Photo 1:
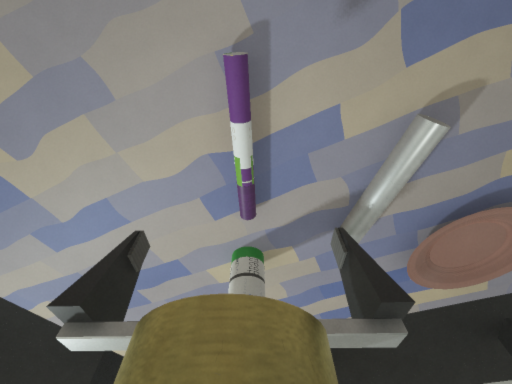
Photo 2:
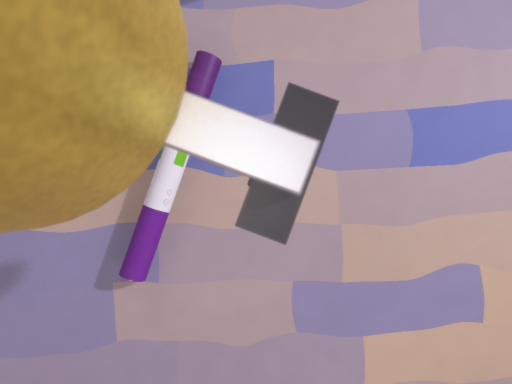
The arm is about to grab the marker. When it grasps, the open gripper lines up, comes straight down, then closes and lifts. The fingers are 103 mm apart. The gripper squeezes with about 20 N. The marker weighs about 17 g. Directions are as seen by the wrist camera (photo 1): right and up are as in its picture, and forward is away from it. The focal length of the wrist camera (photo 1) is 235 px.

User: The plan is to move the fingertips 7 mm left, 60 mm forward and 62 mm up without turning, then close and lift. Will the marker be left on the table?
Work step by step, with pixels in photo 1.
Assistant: Open fingertips: [173, 148] and [300, 146]
Their height above the table: 8 mm
Way in: clear.
The fingers overlap it by 8 mm from their tips.
Width at the pads: 15 mm
Once gripped, the pads press on it about 5° from head-on.
Weight: about 17 g
Center of mass: [243, 151], 4 mm horizontally from the middle of where it's gripped
The pads can hold that.
Answer: No

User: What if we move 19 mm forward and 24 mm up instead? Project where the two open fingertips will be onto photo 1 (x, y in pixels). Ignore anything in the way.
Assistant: [161, 195] and [322, 193]

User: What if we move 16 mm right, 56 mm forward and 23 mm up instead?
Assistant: [199, 195] and [329, 193]
